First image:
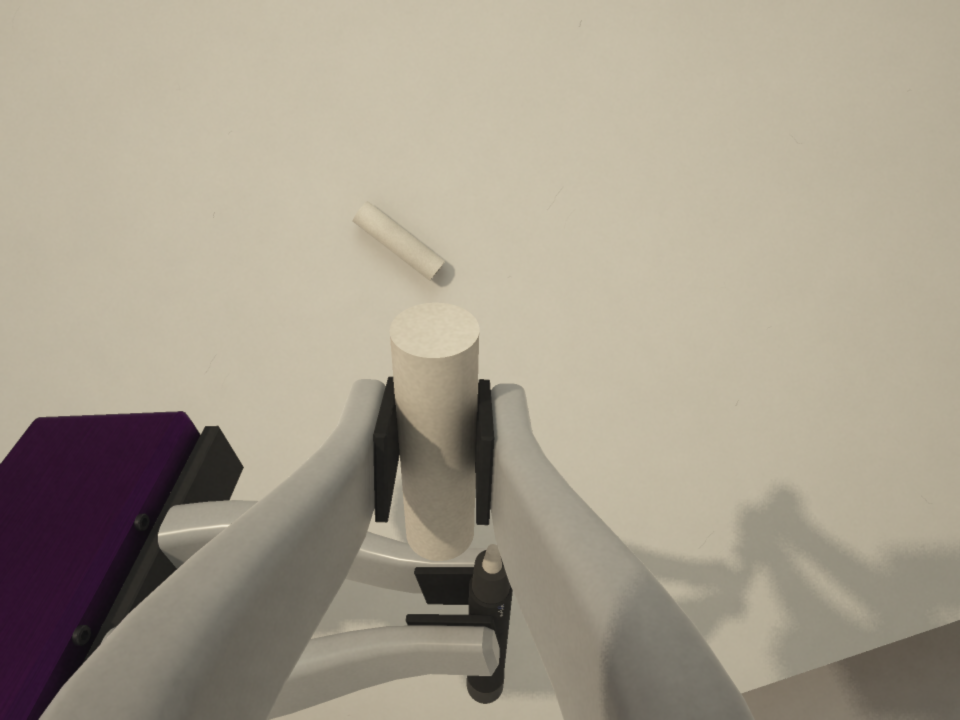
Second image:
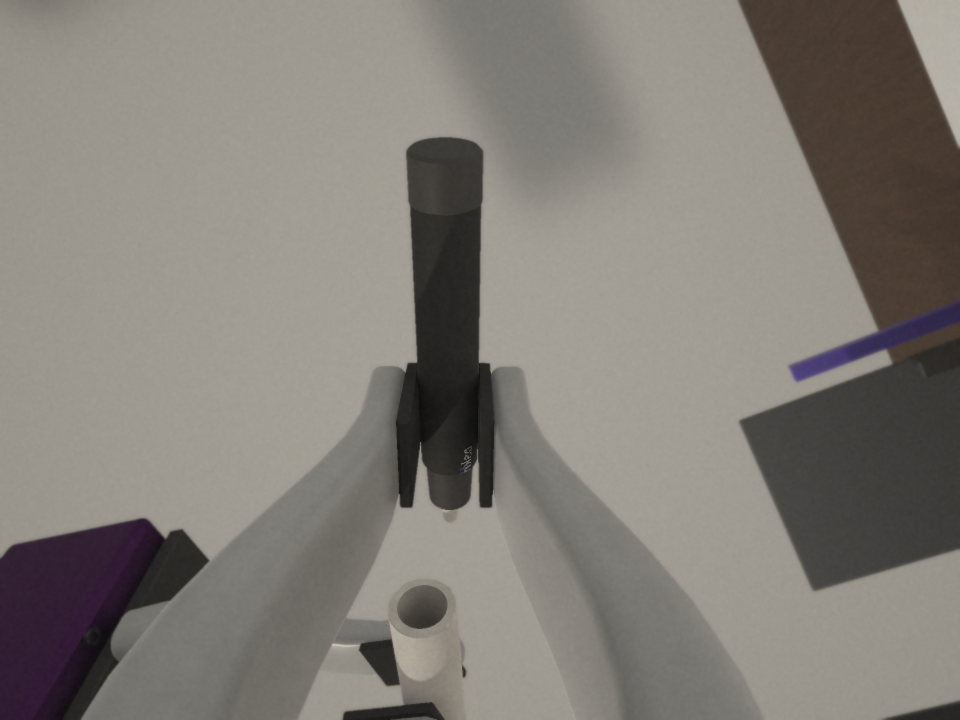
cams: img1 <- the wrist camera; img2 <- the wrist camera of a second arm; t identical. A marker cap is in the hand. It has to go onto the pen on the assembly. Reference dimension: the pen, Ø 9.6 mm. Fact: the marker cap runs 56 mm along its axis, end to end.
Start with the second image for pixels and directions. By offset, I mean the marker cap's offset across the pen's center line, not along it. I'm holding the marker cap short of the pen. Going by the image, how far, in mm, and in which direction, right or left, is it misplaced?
6.6 mm, left

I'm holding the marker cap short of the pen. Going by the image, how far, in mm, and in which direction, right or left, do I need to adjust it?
6.6 mm, right

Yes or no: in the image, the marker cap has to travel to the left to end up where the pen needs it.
No

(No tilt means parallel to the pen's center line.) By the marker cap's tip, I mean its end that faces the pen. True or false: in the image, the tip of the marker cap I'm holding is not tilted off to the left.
False

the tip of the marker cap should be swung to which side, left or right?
right

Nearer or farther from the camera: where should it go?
farther

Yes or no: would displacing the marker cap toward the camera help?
No

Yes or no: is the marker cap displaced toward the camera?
Yes
